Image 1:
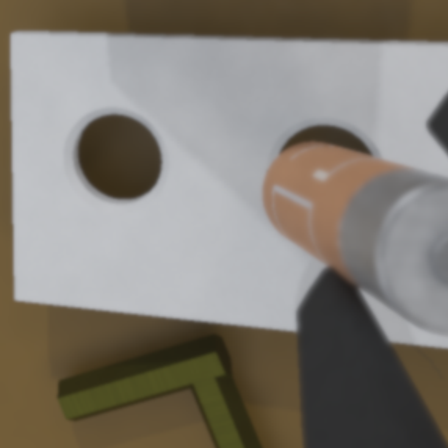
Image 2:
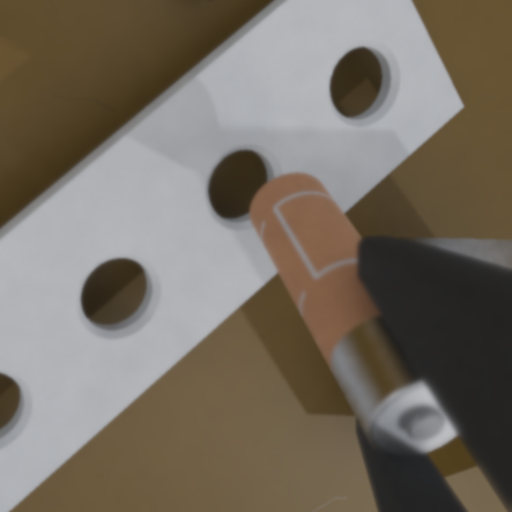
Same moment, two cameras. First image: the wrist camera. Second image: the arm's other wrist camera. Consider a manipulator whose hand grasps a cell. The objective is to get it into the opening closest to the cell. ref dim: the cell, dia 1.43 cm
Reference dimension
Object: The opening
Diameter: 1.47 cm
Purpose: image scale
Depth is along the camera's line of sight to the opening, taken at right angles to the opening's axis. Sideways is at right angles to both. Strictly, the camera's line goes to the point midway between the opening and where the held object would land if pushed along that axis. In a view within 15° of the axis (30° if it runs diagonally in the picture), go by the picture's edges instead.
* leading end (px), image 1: [313, 193]
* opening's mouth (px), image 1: [325, 174]
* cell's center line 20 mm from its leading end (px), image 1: [357, 214]
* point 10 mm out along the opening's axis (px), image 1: [320, 191]
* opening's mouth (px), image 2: [245, 187]
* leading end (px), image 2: [287, 205]
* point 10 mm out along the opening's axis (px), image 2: [272, 200]
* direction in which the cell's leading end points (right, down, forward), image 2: [-0.15, -0.52, 0.84]
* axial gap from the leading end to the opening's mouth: 13.5 mm
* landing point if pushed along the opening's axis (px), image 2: [249, 187]
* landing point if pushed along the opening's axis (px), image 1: [320, 170]

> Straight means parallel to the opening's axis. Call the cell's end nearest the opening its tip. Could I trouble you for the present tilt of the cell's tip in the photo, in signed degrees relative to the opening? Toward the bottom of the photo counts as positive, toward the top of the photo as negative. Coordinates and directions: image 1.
+8.5°

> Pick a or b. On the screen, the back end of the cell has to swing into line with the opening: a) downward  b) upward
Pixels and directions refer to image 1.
a

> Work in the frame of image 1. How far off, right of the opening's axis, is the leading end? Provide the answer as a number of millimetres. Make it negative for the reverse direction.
-0.8

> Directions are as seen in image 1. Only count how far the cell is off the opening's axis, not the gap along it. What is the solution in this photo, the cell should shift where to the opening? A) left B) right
B

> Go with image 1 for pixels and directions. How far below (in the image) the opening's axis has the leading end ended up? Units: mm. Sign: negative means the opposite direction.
-0.5

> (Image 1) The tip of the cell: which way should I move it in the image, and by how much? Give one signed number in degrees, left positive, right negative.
-18.7°

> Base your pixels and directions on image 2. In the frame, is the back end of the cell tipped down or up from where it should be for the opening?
down

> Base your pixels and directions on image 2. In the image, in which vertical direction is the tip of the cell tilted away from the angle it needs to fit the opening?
Up
